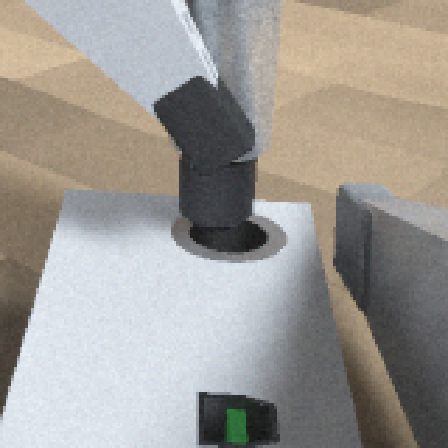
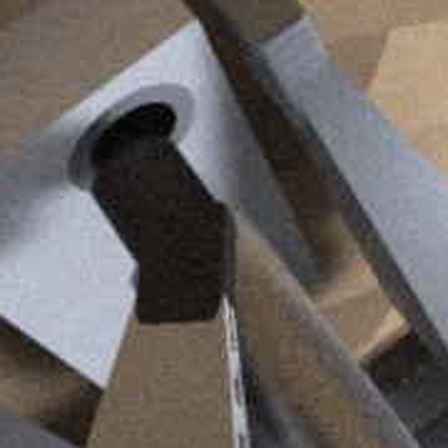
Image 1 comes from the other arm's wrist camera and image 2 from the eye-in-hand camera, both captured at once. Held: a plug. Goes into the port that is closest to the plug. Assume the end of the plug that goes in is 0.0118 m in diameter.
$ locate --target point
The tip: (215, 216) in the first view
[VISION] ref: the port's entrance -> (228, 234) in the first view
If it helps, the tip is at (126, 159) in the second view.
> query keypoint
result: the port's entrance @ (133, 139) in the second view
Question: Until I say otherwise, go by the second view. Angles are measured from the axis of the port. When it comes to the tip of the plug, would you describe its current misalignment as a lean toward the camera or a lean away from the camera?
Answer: Toward
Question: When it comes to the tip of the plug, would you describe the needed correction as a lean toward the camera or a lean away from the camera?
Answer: Away
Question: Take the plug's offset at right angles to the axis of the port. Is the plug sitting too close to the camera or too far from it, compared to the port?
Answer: Too close
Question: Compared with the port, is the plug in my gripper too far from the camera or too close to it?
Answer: It's too close to the camera.
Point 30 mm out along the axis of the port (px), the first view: (244, 51)
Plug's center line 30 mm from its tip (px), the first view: (224, 38)
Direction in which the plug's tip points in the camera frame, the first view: [-0.01, 0.85, 0.53]
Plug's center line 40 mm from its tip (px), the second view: (320, 438)
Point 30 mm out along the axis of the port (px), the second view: (273, 322)
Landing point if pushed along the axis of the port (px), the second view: (116, 146)
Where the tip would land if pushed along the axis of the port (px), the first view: (214, 230)
